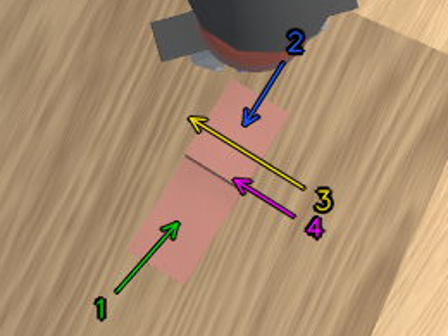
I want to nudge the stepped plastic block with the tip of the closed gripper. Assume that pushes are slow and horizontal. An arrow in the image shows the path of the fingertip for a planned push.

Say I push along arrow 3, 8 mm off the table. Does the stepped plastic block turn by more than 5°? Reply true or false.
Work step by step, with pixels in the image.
The push goes from (303, 187) to (190, 118).
In the image, it goes mostly left.
The center of mass is at (217, 169).
The push's line passes above the center of mass.
Pushing left, above the center of mass, turns it counterclockwise.
Answer: true
